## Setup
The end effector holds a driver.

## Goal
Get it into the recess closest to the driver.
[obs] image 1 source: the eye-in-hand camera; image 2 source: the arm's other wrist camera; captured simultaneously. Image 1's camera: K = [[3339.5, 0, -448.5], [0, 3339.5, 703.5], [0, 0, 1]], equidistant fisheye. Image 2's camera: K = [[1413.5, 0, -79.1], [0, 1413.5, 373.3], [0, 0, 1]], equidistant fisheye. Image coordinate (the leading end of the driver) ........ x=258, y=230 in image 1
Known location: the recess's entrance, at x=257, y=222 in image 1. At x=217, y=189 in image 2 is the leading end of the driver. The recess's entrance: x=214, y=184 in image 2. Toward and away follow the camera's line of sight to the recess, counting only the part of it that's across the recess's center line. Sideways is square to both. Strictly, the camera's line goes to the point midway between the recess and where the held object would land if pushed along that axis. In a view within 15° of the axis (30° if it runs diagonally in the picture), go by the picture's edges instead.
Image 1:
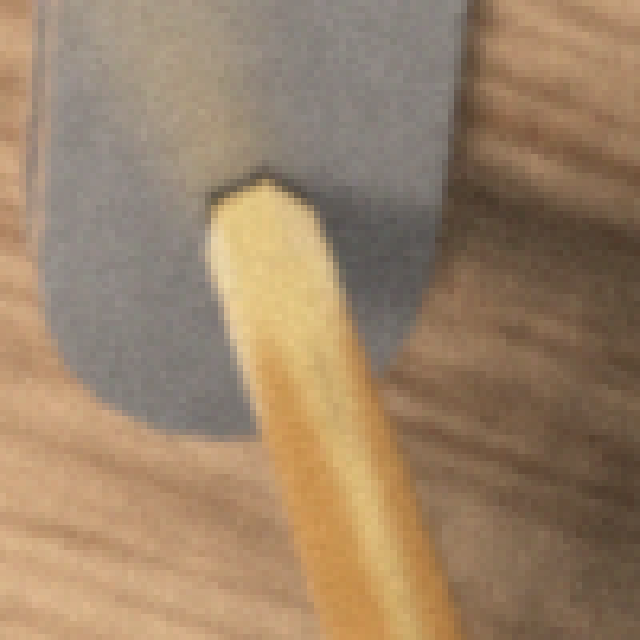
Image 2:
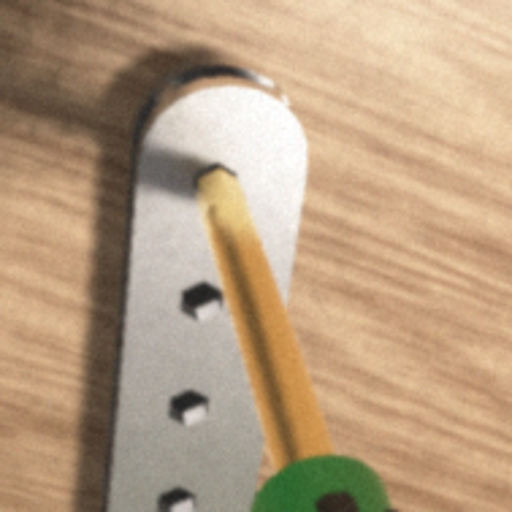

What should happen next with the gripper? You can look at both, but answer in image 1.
It's lined up and straight, so guide it straight in.
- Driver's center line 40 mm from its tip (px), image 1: x=374, y=571
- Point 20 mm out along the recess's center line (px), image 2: x=236, y=250
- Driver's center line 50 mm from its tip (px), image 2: x=279, y=381
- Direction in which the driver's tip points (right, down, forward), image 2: [0.03, -0.57, 0.82]
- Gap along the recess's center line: 1.4 mm
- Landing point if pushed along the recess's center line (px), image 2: x=215, y=185
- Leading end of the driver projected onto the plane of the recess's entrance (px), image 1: x=255, y=220

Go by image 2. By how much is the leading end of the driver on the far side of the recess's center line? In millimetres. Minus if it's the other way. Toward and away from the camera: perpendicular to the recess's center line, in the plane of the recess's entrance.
+0.2
